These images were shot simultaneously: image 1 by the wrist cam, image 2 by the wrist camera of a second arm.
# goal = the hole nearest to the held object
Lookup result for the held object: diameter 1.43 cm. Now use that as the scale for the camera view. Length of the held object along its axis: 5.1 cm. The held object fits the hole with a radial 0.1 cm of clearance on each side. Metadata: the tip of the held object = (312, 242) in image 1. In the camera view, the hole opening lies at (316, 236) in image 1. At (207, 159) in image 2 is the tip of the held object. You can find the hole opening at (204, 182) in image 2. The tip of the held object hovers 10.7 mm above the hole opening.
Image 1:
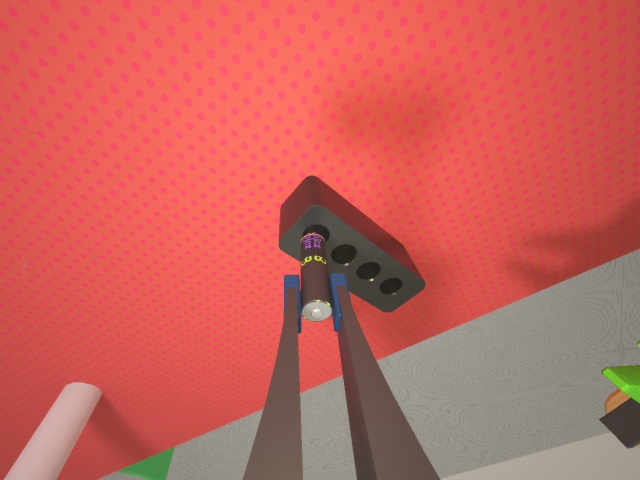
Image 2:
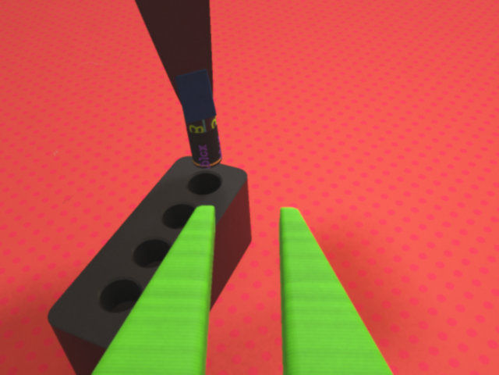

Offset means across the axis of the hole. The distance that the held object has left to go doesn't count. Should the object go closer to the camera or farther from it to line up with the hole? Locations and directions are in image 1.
Farther

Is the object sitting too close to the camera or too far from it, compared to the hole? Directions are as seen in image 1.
Too close

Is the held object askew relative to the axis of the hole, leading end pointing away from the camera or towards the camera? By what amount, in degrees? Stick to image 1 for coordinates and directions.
2° towards

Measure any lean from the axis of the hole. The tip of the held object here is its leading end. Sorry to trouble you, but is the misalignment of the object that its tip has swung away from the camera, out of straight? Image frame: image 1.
No
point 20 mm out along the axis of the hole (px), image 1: (319, 256)
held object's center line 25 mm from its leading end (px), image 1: (314, 271)
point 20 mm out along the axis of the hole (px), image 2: (199, 150)
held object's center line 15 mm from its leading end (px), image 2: (203, 134)
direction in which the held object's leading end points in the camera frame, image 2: [0.09, 0.76, 0.65]
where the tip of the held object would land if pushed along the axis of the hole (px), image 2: (209, 176)
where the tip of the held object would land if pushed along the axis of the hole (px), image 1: (311, 232)
